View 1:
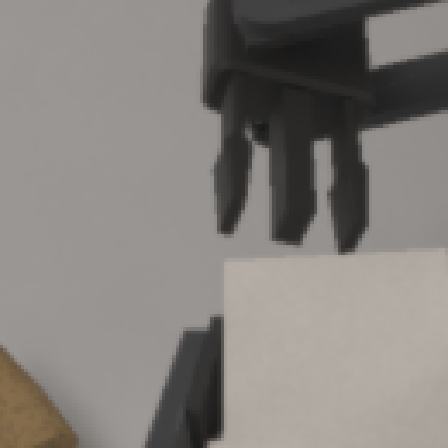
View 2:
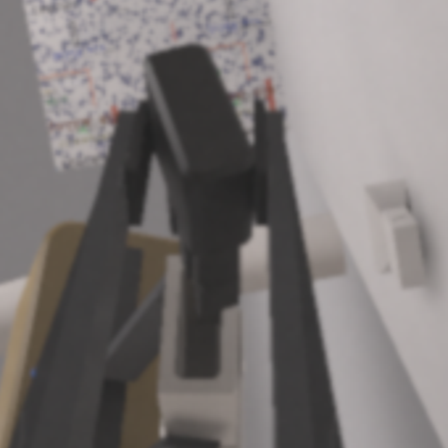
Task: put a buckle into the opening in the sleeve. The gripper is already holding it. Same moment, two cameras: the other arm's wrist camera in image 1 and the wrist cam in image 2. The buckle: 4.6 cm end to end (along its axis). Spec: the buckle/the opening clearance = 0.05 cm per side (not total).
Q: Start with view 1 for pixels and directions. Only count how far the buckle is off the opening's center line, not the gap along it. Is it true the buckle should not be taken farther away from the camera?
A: Yes
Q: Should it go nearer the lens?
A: Yes
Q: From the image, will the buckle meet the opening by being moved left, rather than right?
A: No
